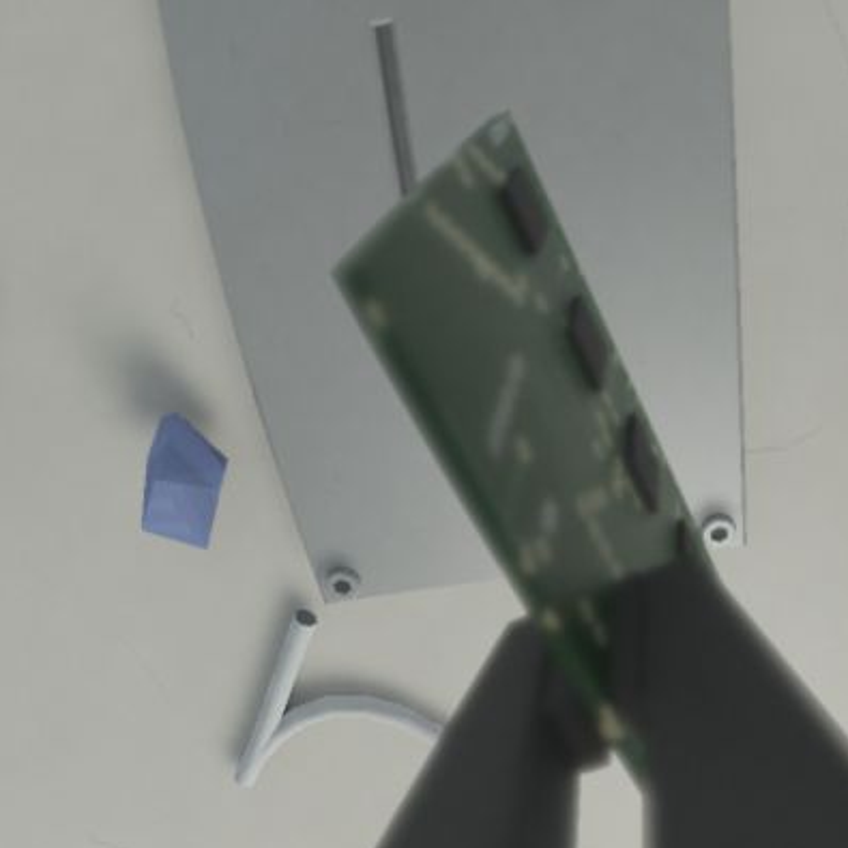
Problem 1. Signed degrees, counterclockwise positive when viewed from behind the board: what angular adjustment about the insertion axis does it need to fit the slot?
-17
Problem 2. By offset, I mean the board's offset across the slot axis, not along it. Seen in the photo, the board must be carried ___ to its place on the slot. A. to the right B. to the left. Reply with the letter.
B
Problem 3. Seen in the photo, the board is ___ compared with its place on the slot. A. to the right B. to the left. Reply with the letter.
A
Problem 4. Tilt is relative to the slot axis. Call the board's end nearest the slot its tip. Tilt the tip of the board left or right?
Left
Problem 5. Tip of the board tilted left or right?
Right
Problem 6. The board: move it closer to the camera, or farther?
Closer
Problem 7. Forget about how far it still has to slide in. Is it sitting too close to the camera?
No
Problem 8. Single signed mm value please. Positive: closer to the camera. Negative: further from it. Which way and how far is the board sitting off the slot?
-1.5
